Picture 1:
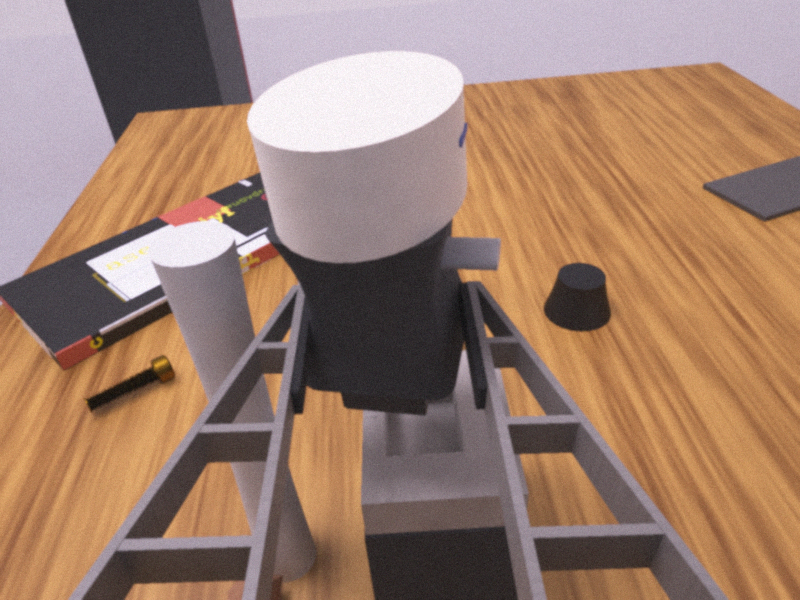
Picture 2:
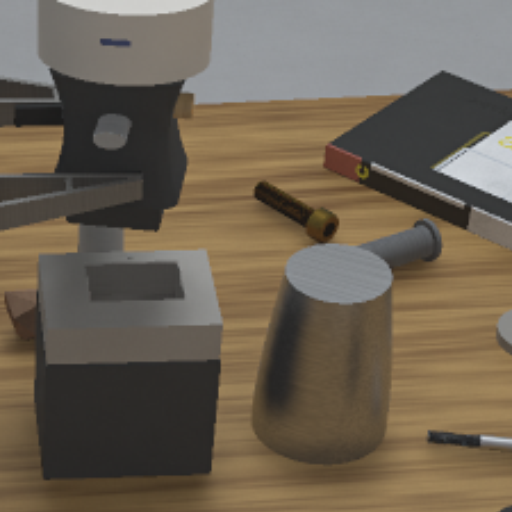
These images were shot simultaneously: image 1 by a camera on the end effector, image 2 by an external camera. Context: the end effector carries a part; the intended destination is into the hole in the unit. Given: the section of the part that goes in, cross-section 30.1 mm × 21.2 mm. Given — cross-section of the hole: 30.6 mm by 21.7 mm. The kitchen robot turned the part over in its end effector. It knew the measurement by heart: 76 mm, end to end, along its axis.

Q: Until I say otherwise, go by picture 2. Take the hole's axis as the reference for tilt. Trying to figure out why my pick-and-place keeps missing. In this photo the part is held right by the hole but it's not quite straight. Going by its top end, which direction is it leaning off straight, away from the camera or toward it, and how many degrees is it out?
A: Away from the camera, 2°
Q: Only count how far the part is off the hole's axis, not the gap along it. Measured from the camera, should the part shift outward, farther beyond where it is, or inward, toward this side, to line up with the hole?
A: Inward
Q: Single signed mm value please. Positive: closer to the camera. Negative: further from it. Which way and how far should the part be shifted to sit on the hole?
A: 5.0
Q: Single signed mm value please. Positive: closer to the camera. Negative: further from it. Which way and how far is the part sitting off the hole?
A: -5.0
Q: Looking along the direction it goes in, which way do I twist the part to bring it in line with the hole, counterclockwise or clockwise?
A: Twist it 14° counterclockwise.
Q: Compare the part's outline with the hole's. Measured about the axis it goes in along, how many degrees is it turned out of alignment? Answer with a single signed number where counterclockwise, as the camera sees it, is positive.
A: -14 degrees
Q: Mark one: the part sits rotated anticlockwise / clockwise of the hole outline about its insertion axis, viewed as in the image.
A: clockwise
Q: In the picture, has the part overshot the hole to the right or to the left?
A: It has overshot to the left.
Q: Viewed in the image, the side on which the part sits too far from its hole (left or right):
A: Left
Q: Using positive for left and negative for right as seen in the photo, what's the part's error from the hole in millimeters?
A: +6.7 mm
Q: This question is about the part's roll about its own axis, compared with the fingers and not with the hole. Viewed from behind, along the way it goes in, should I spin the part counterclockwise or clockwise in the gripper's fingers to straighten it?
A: counterclockwise
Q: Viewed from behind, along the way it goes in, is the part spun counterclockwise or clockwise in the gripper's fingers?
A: clockwise
